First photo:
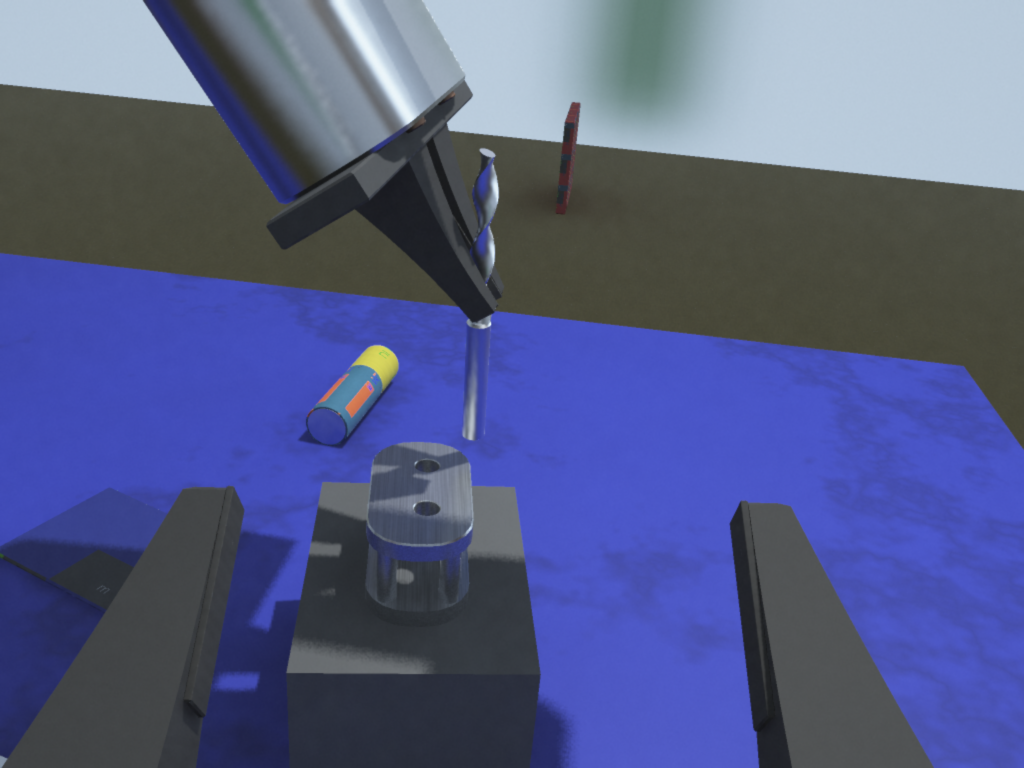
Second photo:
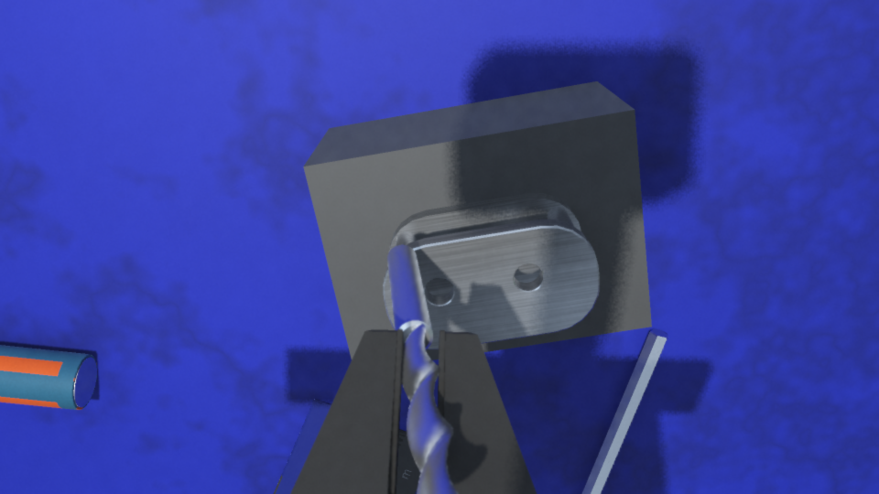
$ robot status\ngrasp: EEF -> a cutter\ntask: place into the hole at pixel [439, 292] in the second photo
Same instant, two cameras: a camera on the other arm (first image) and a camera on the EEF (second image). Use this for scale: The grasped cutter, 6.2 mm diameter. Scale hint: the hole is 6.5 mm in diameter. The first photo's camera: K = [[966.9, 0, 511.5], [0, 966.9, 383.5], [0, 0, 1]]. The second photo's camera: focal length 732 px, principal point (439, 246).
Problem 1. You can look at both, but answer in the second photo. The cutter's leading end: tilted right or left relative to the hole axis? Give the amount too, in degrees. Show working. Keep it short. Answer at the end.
Leading end at (401, 257)
50 mm back along its center line: (422, 384)
If it were straight, that would be at (385, 384)
The difference has a component of 37.0 px right
At about 6.77 px/mm, that's 37.0 / 6.77 = 5.5 mm
Its rear end leans asin(5.5 / 50) = 6° that way, so its leading end points left
So: 6° left
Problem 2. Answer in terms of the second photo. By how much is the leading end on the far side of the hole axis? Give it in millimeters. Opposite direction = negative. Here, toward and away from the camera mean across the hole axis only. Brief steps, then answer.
The second photo: leading end at (401, 257), hole at (439, 292)
The first photo: leading end at (473, 435), hole at (427, 465)
Let g be the gap along the axis, d the offset away from the second photo's camera, and s the offset to the right in the second photo
s ≈ -8.6 mm
In the second photo it looks -7.3 mm out along the axis: 0.42 g + 0.91 d + 0.06 s = -7.3
In the first photo it looks 8.6 mm out along the axis: 0.85 g + 0.11 d - 0.51 s = 8.6
Solving: g = 6.3 mm, d = -10.4 mm
So: -10.4
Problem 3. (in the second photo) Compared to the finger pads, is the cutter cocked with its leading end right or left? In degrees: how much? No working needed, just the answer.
6° left
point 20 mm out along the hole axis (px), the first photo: (430, 399)
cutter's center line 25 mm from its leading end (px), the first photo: (477, 357)
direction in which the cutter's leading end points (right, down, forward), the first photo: [-0.06, 0.84, 0.54]
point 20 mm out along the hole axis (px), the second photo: (439, 334)
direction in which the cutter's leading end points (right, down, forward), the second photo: [-0.11, -0.36, 0.93]
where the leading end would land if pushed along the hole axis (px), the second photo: (403, 246)
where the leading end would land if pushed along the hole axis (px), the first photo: (471, 455)
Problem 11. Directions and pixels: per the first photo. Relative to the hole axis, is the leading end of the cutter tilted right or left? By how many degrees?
1° right
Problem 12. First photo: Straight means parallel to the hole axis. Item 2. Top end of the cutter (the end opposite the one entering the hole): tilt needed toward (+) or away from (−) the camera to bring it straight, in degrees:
-6°
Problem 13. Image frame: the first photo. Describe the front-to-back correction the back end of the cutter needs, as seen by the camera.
Leaning away from the camera
